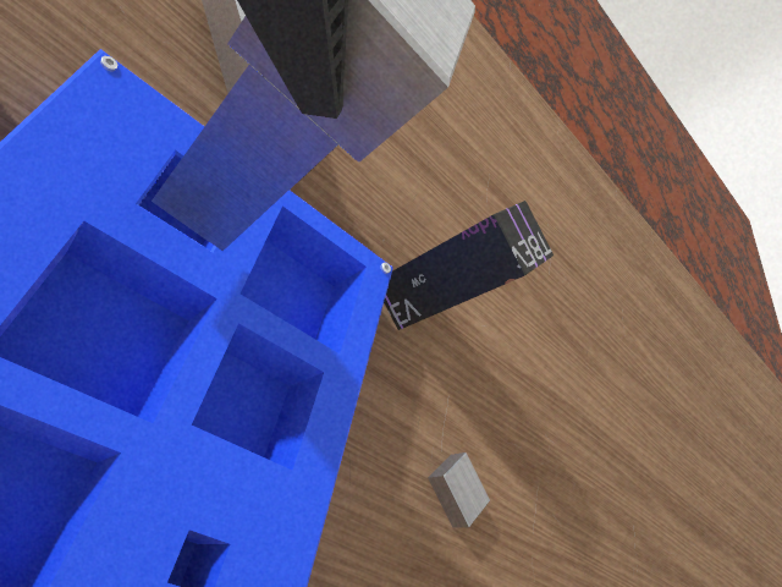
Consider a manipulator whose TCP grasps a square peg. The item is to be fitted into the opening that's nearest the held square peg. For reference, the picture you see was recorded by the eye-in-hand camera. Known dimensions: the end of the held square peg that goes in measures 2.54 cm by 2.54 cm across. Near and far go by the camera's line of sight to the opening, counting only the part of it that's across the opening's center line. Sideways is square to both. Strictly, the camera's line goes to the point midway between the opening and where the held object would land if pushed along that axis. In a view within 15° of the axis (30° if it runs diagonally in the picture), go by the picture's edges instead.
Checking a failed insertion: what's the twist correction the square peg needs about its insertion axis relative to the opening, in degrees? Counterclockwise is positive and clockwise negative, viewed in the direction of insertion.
3°
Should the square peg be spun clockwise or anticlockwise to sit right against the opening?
anticlockwise
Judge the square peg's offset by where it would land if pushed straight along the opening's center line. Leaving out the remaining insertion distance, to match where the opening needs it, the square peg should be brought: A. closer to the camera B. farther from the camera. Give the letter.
B
